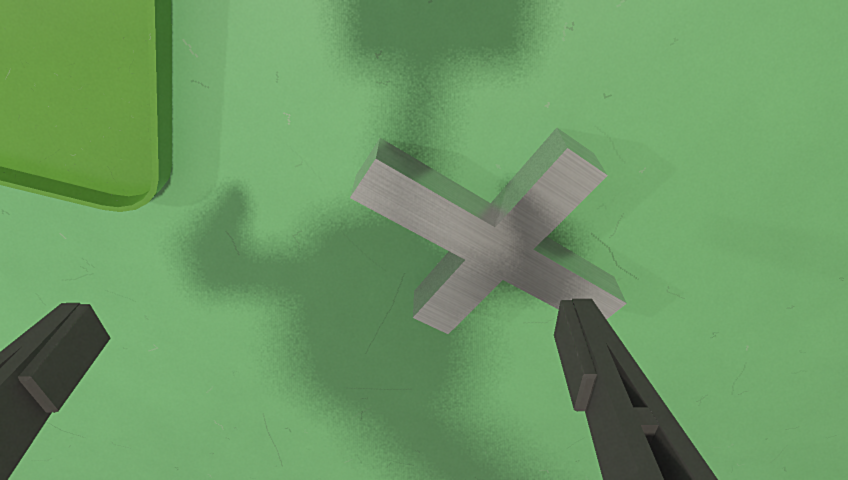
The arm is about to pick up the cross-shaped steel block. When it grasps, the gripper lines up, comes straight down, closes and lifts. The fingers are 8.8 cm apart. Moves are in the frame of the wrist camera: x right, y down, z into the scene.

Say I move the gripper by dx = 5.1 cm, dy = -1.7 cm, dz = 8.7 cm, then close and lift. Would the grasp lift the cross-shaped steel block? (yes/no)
yes
